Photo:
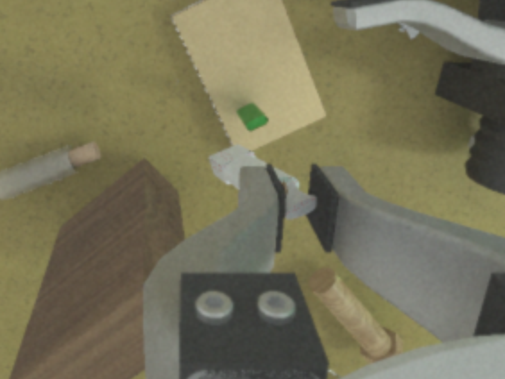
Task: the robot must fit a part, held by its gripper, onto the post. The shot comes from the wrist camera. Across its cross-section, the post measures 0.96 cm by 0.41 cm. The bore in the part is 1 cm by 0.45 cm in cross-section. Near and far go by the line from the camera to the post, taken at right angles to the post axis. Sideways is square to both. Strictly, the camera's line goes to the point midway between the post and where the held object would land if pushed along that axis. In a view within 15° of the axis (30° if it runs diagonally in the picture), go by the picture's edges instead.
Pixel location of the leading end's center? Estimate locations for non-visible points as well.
[226, 159]
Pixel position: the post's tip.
[257, 124]
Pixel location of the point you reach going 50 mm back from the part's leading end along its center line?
[294, 201]
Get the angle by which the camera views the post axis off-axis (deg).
21°
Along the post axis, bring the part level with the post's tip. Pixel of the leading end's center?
[225, 156]
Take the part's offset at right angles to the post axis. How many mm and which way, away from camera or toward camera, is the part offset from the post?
5.4 mm away from the camera.
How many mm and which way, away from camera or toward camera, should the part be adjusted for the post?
5.4 mm toward the camera.
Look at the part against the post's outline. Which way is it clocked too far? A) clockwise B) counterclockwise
A
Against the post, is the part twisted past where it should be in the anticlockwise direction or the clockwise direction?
clockwise
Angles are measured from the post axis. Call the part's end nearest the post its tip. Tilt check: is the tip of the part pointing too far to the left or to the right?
left
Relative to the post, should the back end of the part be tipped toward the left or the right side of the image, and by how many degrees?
Toward the left side, 15 degrees
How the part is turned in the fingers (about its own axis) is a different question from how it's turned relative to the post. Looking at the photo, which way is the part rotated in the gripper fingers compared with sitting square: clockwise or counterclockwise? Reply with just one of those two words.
counterclockwise
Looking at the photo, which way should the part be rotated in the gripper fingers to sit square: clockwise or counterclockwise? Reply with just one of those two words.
clockwise
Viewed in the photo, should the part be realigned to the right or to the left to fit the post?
Right
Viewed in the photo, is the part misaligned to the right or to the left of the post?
Left
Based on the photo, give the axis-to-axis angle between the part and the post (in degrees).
16°
